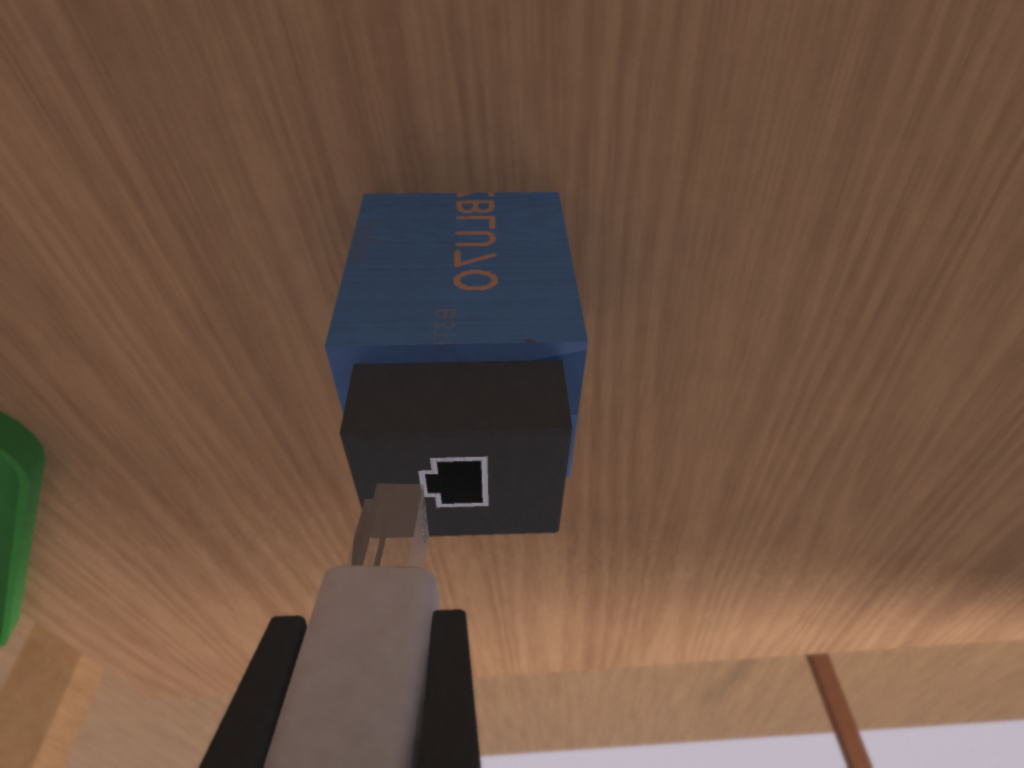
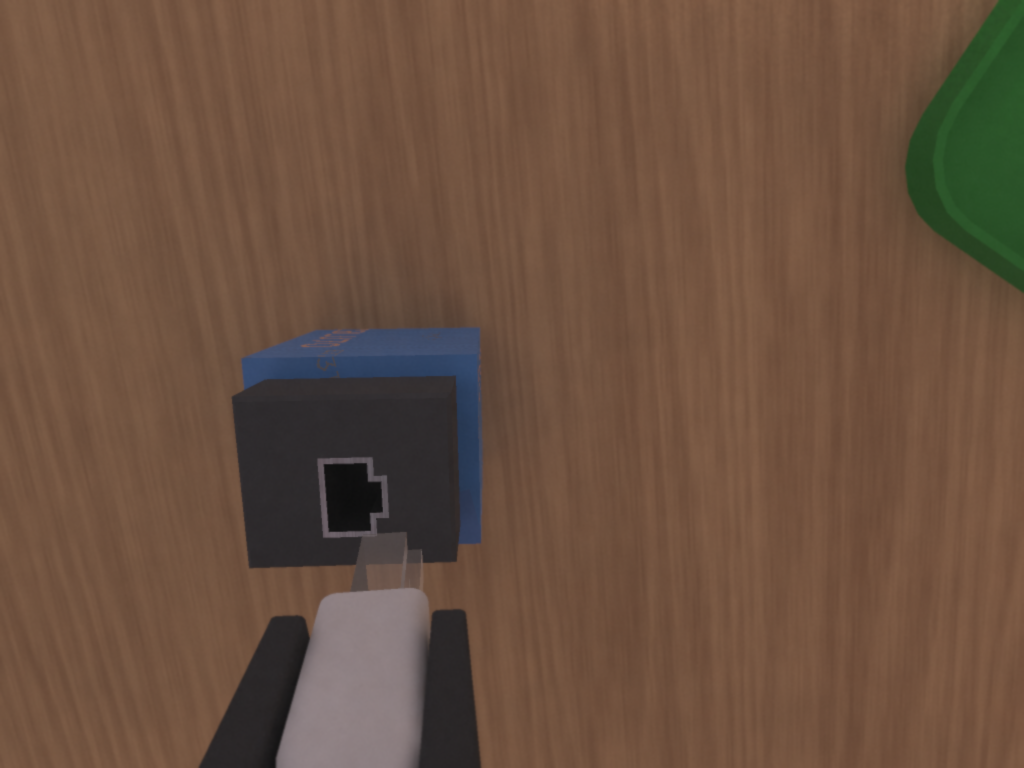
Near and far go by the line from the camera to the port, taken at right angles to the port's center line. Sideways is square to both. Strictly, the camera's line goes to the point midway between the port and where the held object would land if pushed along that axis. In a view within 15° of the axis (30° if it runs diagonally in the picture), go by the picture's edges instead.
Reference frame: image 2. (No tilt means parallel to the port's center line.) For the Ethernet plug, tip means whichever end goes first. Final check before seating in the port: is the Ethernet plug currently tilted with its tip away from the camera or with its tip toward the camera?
It is tilted with its tip 6° toward the camera.

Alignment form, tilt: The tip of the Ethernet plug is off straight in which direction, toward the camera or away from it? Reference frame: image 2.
The tip is off straight by 6° toward the camera.

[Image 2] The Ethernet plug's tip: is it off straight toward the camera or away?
Toward, by 6°.

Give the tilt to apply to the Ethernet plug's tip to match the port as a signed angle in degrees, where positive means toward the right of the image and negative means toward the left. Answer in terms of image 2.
+7°

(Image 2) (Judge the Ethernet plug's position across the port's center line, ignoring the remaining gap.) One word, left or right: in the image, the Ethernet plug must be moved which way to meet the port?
left

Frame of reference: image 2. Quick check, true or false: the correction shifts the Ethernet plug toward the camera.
True
